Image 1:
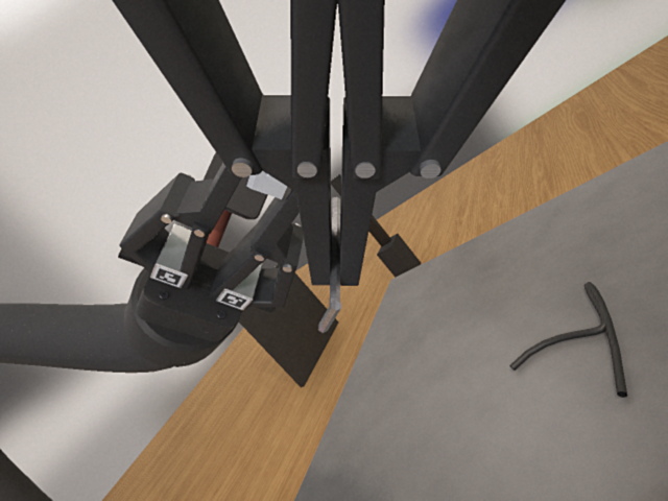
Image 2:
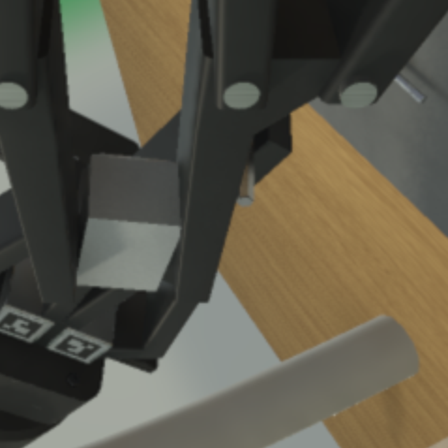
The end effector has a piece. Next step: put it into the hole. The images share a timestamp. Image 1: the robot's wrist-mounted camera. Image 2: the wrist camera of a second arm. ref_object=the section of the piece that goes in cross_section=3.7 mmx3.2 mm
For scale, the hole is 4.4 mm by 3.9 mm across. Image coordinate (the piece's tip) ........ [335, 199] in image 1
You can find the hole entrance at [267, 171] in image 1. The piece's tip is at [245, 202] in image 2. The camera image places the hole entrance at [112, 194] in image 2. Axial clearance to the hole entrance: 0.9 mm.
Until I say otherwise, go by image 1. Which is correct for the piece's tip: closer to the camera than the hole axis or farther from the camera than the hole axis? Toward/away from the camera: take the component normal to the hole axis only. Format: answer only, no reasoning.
Farther
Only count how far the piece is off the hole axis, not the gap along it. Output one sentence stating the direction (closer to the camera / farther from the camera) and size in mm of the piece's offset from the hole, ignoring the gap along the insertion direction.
The piece is 4.6 mm farther from the camera.
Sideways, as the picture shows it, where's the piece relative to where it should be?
Too far right
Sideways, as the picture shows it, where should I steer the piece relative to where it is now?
Further left
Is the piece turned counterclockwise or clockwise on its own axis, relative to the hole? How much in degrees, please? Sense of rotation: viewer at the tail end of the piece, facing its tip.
Unclear from this view: probably between 1 degree counterclockwise and 38 degrees counterclockwise. I'd look again from closer, or from another side.
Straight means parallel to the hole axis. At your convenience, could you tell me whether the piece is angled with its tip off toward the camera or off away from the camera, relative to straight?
Away
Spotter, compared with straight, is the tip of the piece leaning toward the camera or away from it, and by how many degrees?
Away from the camera, 4°
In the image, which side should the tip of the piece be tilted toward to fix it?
Right
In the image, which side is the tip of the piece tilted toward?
Left
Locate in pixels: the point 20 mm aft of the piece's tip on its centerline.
[335, 240]
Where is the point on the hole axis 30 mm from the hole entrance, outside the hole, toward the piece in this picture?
[247, 236]
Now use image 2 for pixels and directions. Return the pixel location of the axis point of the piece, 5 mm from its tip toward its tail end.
[245, 184]
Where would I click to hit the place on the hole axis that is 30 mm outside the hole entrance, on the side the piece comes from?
[115, 85]
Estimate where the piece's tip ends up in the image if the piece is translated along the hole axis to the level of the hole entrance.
[245, 205]
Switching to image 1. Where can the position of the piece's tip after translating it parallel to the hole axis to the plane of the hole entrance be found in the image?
[336, 197]
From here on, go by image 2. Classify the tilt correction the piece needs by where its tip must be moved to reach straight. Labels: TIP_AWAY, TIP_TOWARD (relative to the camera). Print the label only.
TIP_AWAY
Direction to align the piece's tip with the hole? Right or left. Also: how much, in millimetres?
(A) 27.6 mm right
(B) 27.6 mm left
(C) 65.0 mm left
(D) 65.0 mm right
B
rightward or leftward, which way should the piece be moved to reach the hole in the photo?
leftward
